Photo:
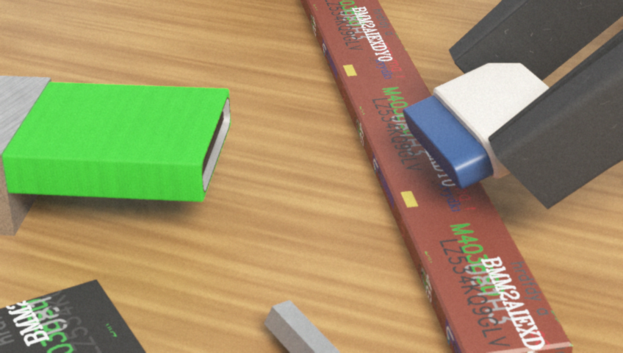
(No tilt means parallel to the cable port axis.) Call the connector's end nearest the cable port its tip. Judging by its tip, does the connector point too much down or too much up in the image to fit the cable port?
down
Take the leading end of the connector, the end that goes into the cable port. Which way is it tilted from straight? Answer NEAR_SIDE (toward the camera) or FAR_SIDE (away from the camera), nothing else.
NEAR_SIDE
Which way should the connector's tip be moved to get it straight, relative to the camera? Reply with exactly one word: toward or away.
away
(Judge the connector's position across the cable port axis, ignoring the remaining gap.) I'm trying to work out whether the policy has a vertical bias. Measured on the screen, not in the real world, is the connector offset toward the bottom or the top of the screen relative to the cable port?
Top
